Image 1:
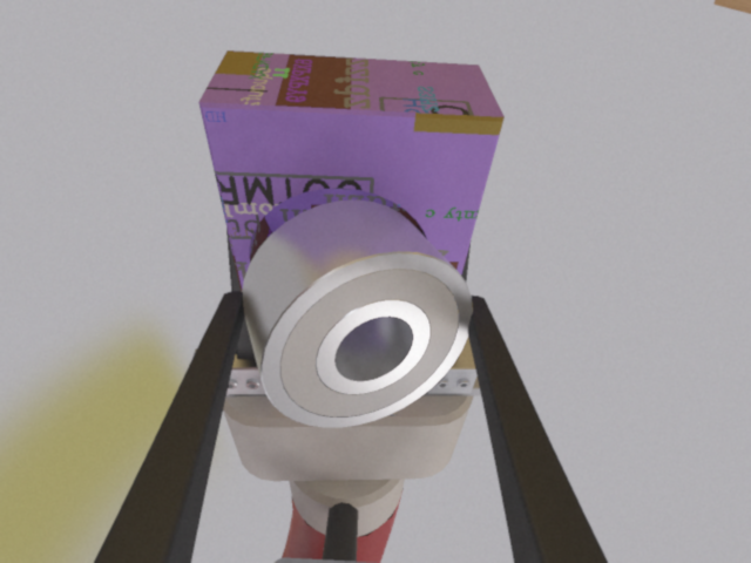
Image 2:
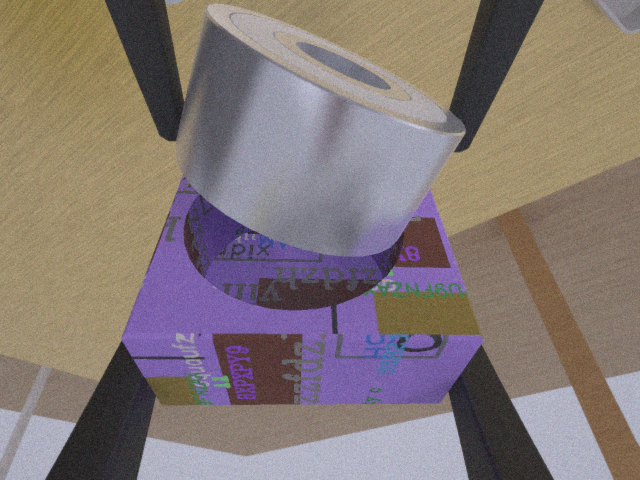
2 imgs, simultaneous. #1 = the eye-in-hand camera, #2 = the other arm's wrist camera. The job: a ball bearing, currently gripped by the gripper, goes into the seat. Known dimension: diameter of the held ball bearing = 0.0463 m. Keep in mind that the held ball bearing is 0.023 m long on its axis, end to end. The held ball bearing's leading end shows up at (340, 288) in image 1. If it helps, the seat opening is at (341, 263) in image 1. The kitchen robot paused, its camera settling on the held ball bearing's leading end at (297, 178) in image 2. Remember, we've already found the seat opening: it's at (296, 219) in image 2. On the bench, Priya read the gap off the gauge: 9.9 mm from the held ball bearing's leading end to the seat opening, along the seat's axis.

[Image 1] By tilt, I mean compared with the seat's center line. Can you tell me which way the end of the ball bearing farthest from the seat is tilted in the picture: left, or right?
Right

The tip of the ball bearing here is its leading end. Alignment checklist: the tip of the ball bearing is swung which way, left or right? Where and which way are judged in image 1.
left

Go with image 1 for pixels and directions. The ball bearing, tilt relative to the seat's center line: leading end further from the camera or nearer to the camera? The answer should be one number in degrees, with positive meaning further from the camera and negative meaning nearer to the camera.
11.4

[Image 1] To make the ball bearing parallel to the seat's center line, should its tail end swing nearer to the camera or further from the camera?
Further

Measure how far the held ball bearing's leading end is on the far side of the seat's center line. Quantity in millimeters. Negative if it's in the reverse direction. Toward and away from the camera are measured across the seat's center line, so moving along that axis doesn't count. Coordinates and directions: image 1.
-1.2

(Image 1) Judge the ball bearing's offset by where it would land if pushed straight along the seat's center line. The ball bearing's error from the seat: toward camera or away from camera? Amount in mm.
Toward camera, 1.2 mm.
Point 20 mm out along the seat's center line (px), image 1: (339, 323)
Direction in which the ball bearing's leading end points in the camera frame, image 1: [-0.38, -0.54, 0.75]
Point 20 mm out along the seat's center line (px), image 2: (297, 137)
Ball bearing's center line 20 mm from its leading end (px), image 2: (337, 81)
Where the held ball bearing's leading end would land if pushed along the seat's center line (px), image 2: (296, 215)
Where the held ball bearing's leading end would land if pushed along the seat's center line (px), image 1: (341, 260)
